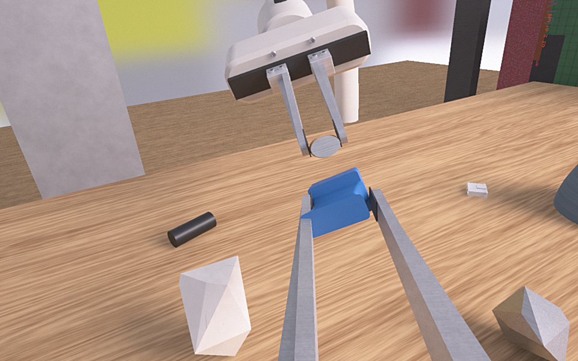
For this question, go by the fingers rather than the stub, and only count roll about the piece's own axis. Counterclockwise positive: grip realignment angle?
-18.0°

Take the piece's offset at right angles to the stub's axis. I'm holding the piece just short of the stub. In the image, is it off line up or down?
down

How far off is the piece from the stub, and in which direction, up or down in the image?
24.5 mm down

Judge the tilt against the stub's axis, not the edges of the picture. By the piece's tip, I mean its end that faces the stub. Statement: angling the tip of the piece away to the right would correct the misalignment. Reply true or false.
false

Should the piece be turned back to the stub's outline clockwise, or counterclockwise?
clockwise

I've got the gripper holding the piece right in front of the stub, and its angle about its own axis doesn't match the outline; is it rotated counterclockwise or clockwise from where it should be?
It's rotated 5.2° counterclockwise from where it should be.

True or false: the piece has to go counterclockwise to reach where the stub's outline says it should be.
False.

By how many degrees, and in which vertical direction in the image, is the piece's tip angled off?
4.0° up

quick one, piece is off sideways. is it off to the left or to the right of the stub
to the right
